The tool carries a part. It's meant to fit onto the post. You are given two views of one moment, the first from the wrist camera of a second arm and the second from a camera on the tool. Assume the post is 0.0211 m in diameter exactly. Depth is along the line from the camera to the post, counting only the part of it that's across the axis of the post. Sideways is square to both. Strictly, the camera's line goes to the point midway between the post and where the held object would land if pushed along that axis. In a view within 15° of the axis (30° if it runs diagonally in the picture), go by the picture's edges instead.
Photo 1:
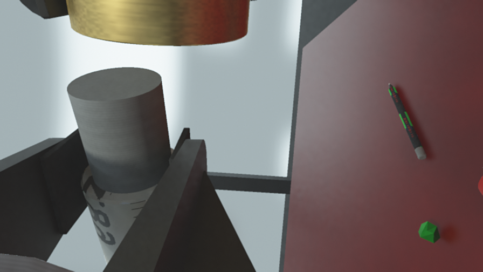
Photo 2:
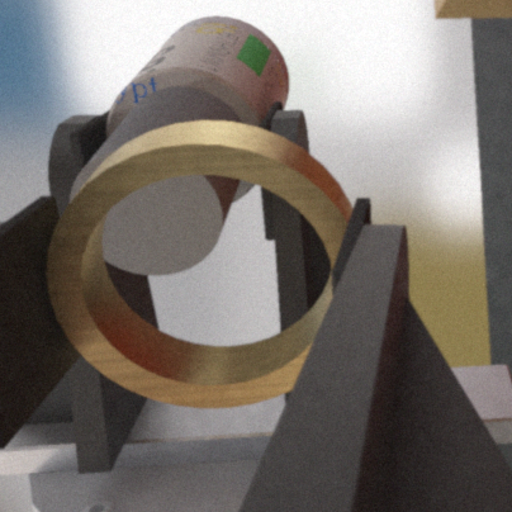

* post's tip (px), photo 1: (116, 81)
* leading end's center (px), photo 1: (164, 27)
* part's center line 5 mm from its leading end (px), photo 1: (163, 3)
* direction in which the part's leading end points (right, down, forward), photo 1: [-0.07, 0.89, 0.46]
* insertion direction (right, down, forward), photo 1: [-0.02, 0.86, 0.52]
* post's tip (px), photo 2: (147, 214)
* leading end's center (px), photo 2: (221, 252)
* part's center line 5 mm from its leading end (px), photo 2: (215, 271)
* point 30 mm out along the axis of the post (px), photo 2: (70, 348)
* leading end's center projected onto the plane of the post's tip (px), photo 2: (237, 207)
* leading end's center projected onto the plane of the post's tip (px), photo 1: (170, 81)
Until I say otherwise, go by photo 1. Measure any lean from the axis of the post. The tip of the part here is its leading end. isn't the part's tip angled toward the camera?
yes
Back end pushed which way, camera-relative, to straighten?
Toward the camera.
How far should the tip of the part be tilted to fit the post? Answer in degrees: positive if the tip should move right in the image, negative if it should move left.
+4°
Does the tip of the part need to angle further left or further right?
Further right
